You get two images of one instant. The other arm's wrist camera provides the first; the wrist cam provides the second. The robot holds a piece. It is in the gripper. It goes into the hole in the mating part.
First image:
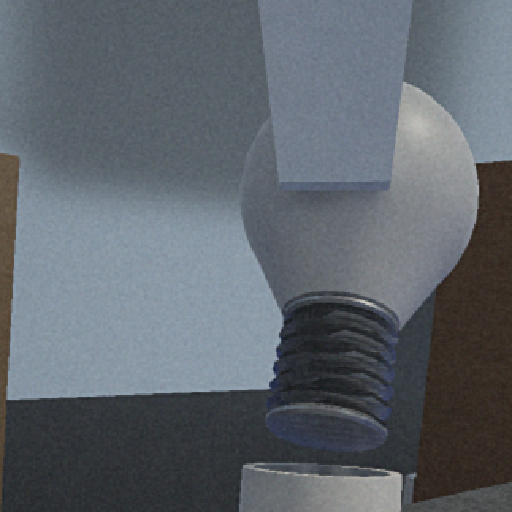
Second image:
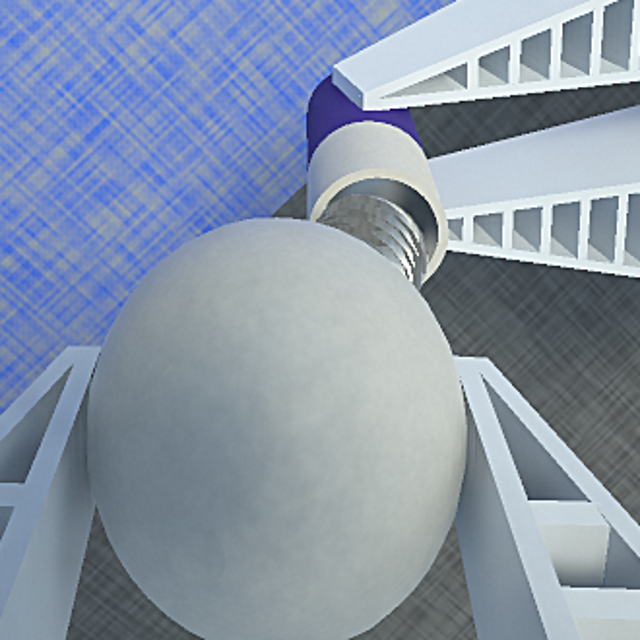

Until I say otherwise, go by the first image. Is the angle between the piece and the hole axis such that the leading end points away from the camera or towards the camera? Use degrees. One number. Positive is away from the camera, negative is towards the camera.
-19
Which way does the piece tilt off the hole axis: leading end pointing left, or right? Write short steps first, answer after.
Leading end at (325, 433)
30 mm back along its center line: (351, 244)
If it were straight, that would be at (336, 214)
The difference has a component of 17.0 px right
At about 6.94 px/mm, that's 17.0 / 6.94 = 2.4 mm
Its back end leans asin(2.4 / 30) = 5° that way, so its leading end points left
Answer: left
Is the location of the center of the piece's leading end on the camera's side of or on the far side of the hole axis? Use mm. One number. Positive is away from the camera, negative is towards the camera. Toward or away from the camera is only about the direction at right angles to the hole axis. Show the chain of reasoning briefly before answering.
The first image: leading end at (325, 433), hole at (321, 469)
The second image: leading end at (370, 249), hole at (378, 233)
Let g be the gap along the axis, d the offset away from the first image's camera, and s the offset to the right in the first image
s ≈ 0.2 mm
In the first image it looks 4.7 mm out along the axis: 1.0 g + 0.07 d = 4.7
In the second image it looks -1.5 mm across the axis (right is positive): -0.98 d + 0.18 s = -1.5
Solving: g = 4.6 mm, d = 1.6 mm
Answer: 1.6
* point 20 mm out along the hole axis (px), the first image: (330, 317)
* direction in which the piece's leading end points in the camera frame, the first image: [-0.14, 0.90, -0.42]
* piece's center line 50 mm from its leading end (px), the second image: (229, 492)
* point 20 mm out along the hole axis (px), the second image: (392, 316)
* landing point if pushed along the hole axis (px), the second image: (367, 232)
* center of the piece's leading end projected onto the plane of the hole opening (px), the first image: (323, 469)
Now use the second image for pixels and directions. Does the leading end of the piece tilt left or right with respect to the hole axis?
right
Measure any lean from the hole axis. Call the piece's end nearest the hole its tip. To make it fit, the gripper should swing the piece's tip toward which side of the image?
Left
